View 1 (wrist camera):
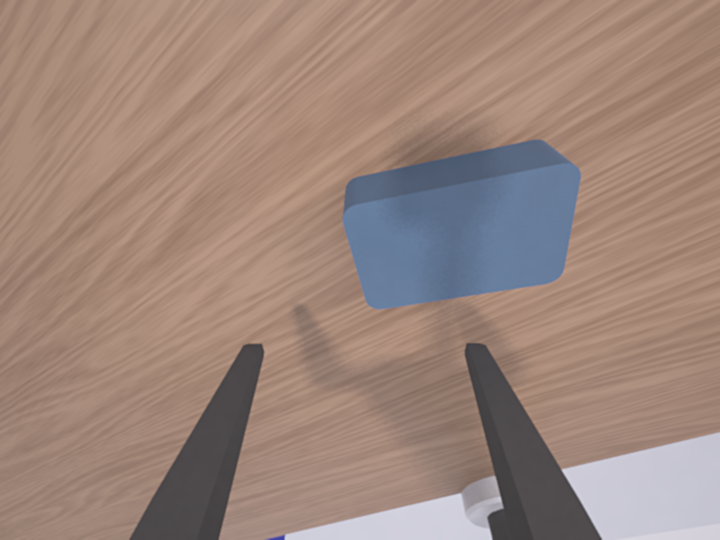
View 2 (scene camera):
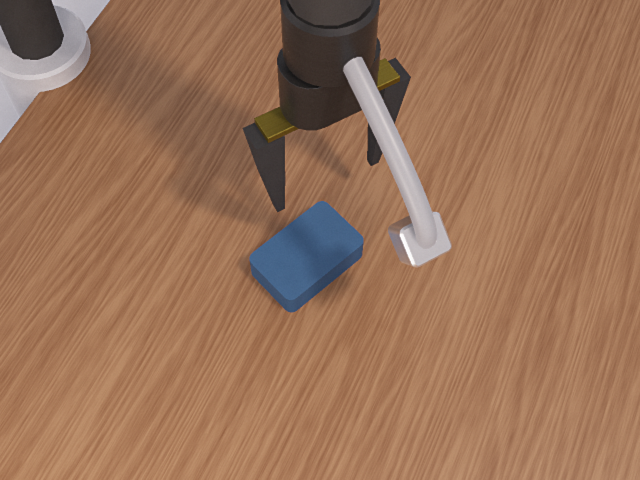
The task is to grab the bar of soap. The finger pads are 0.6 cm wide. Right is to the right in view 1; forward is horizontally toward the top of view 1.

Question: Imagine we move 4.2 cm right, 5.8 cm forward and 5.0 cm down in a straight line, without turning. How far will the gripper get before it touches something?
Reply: About 4.0 cm
